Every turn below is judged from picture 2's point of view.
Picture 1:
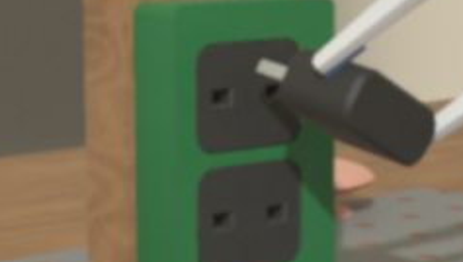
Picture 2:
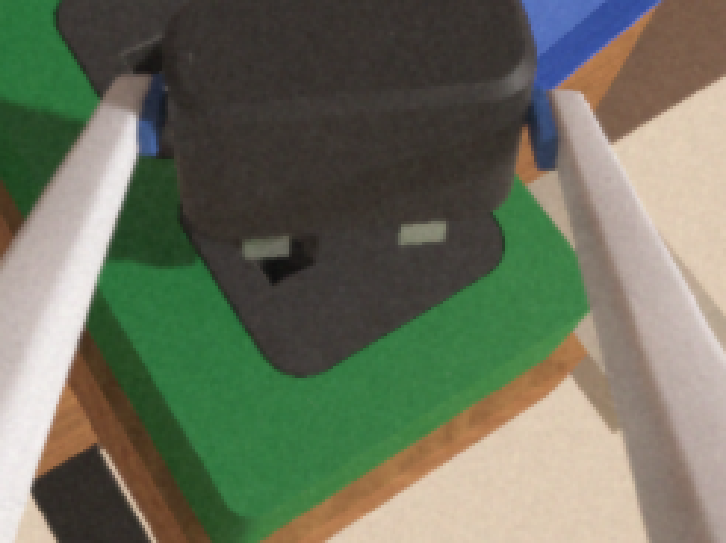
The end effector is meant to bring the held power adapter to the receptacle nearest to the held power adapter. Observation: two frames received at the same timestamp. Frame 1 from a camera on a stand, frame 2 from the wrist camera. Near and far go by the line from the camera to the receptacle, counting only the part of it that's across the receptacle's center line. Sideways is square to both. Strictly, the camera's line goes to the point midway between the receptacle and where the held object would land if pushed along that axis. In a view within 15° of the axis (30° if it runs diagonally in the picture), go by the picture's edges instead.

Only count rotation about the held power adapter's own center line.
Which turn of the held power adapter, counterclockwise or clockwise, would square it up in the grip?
Clockwise

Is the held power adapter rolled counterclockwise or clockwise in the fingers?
Counterclockwise
